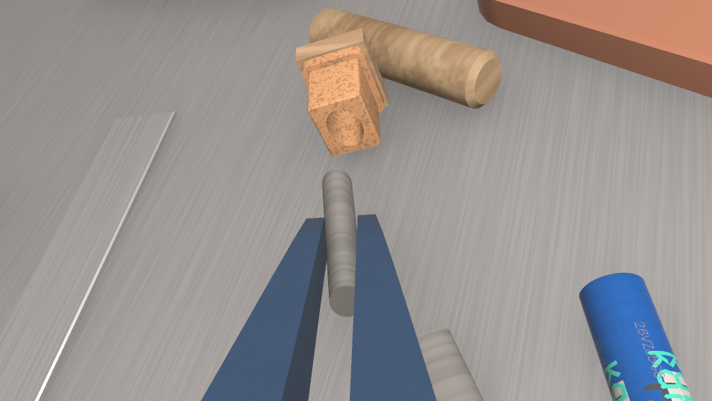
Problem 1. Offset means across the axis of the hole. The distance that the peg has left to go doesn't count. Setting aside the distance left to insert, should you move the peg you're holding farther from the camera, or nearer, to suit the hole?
Nearer
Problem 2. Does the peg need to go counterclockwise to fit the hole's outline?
Yes
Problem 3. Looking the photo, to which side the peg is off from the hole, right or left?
Left
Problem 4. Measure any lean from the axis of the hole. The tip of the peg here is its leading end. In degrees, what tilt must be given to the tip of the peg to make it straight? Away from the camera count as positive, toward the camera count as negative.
-2°
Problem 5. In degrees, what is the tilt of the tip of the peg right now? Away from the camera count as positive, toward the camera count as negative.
+2°
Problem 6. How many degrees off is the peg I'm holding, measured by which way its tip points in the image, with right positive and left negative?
-3°
